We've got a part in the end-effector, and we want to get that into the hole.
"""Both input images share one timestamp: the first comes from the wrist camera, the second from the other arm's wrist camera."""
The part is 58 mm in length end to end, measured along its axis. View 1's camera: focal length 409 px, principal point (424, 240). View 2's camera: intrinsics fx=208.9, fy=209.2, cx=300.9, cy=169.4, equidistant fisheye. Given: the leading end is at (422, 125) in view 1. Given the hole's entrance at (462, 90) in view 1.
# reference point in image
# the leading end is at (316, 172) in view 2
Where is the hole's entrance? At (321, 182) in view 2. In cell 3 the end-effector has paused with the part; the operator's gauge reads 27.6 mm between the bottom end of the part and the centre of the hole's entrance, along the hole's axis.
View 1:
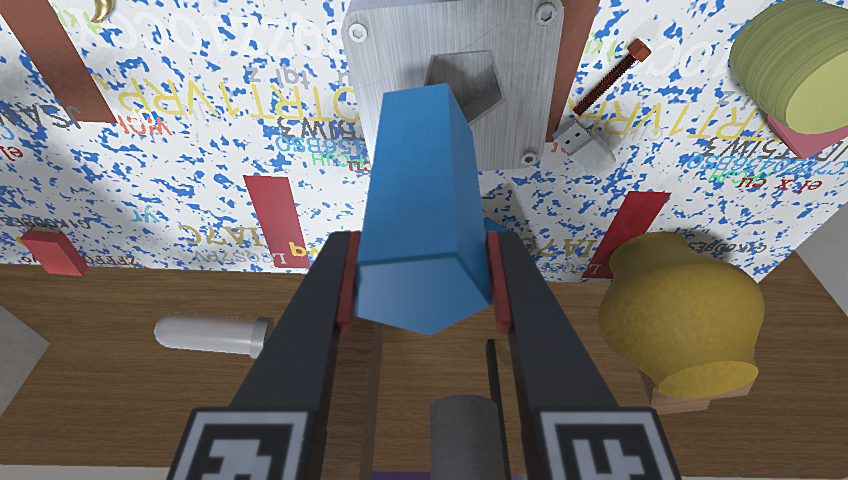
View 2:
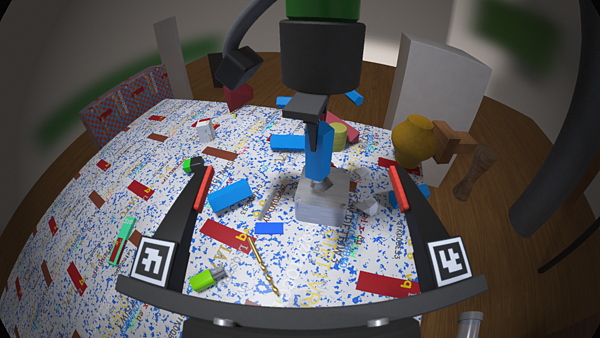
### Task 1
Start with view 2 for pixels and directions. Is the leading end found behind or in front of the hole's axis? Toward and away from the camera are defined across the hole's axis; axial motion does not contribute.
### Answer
In front
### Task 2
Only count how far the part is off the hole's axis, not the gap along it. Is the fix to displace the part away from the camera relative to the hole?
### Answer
Yes
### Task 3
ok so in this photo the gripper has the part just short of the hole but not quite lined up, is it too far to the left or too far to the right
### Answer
too far to the left
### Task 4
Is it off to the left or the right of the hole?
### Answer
left
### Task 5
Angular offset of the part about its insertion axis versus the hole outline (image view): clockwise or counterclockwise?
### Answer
counterclockwise
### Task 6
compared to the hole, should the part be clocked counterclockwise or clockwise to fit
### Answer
clockwise
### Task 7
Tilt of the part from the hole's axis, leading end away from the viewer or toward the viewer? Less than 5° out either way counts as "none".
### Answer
none
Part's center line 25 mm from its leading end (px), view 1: (421, 183)
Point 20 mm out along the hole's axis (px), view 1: (465, 123)
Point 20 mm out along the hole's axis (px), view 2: (322, 170)
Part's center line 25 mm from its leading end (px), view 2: (317, 155)
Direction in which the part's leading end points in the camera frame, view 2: [0.01, 0.71, 0.70]
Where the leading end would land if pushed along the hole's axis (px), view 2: (315, 189)
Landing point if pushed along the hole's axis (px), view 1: (423, 78)
